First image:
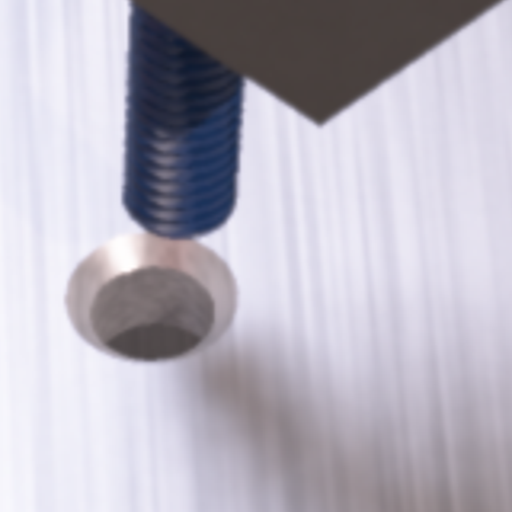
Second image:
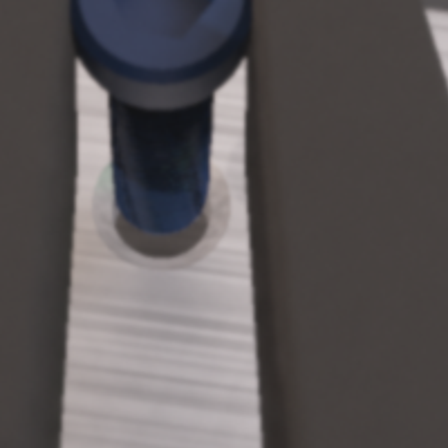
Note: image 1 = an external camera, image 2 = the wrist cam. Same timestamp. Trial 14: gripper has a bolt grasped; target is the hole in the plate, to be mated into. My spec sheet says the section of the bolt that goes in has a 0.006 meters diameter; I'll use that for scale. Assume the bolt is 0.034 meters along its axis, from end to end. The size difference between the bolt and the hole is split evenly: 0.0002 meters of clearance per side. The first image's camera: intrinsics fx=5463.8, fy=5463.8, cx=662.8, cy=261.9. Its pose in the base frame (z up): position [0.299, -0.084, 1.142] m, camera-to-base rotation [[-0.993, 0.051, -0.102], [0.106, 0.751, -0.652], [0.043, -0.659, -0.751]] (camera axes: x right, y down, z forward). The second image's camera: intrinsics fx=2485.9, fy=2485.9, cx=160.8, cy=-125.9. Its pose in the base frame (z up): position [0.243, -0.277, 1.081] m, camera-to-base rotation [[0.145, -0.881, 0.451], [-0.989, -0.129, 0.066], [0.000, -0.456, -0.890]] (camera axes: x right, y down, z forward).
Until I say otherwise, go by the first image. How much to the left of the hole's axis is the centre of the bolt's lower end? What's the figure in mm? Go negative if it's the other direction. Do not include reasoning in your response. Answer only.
-2

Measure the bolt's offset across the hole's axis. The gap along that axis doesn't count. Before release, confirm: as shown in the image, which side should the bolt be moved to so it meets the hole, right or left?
Left

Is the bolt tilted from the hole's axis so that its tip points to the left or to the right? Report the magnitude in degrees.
3 degrees left

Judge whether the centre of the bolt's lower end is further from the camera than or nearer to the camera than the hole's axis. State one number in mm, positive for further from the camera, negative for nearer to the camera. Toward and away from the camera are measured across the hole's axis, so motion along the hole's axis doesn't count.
0

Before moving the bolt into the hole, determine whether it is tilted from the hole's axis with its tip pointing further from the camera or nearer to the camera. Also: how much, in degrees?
1 degree nearer
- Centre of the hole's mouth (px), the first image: (151, 297)
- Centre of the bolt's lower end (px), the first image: (179, 200)
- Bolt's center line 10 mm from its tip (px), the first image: (186, 63)
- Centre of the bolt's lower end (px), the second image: (161, 190)
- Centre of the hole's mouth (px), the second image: (161, 204)
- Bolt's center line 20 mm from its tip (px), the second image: (161, 85)
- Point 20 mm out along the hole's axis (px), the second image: (161, 87)
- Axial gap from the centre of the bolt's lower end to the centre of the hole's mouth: 7 mm
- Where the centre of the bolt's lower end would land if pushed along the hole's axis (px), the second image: (161, 228)
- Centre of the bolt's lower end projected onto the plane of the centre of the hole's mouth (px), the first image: (182, 292)
